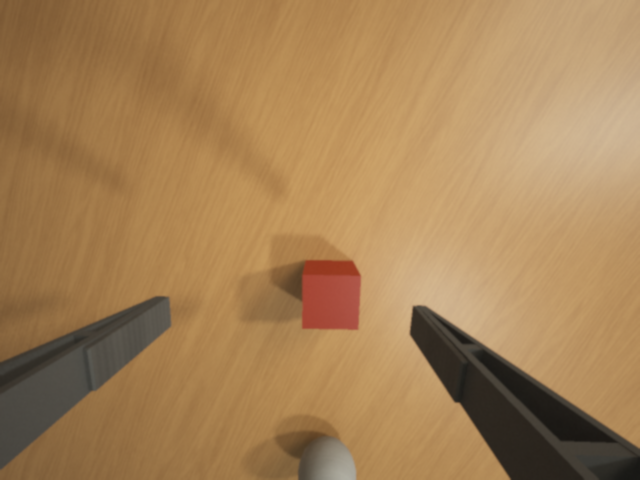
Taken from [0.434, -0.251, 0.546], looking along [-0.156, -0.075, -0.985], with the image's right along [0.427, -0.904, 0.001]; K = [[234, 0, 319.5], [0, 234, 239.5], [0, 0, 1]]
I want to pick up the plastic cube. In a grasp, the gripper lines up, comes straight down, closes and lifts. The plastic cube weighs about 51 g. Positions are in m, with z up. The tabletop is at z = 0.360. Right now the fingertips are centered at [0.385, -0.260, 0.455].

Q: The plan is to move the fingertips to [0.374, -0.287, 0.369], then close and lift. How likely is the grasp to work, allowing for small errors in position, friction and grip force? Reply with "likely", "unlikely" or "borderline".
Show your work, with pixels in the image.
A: Open fingertips: [266, 285] and [392, 289]
Their height above the table: 0.009 m
Way in: clear.
The fingers overlap it by 0.030 m from their tips.
Width at the pads: 0.038 m
Once gripped, the pads press on it head-on.
Weight: about 51 g
Center of mass: [329, 291], 0.001 m horizontally from the middle of where it's gripped
The pads can hold that.
Answer: likely

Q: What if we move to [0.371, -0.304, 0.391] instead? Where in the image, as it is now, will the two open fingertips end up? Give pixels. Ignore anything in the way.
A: [280, 310] and [420, 315]

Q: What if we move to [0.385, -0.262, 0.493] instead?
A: [84, 385] and [474, 398]

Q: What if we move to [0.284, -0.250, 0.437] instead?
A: [112, 443] and [292, 448]

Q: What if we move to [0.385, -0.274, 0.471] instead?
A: [179, 348] and [462, 358]
